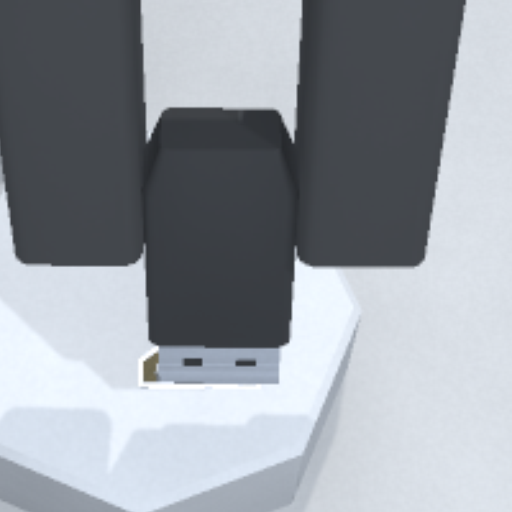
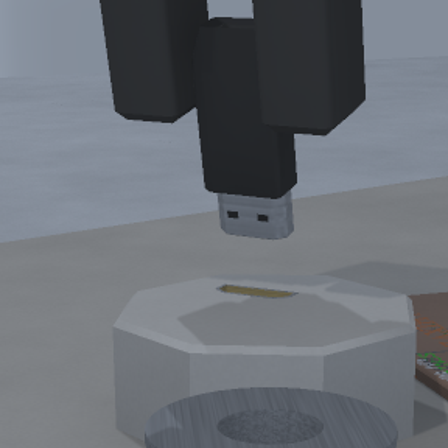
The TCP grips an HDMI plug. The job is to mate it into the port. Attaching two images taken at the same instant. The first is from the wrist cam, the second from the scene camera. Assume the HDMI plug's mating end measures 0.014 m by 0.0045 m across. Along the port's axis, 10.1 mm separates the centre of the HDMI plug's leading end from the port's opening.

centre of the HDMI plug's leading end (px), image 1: (219, 369)
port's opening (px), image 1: (199, 366)
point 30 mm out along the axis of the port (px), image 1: (204, 253)
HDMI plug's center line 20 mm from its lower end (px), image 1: (219, 258)
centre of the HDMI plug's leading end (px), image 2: (255, 232)
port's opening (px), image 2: (254, 291)
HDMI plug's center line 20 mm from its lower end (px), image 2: (246, 130)
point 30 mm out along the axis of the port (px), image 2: (253, 128)
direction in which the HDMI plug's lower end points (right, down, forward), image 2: [0.10, 0.86, 0.49]
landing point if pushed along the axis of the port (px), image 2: (255, 285)
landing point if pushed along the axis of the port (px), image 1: (216, 402)

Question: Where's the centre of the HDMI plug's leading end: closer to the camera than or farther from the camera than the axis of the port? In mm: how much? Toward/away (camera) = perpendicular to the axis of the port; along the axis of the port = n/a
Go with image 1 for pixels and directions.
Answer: 5 mm closer

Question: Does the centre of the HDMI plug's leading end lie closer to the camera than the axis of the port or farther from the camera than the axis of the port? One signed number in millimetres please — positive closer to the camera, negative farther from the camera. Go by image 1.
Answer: +5

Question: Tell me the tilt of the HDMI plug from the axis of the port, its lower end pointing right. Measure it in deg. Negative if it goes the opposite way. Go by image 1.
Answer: +2

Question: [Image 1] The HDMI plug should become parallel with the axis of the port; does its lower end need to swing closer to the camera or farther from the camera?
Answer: farther

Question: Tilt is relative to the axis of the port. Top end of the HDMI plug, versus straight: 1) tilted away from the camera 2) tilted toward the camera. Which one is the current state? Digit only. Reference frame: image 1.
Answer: 1

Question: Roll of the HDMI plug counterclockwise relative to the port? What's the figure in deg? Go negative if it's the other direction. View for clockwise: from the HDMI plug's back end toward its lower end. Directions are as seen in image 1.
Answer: 0

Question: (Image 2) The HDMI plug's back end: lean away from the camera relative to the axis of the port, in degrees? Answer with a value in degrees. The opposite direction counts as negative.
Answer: -12
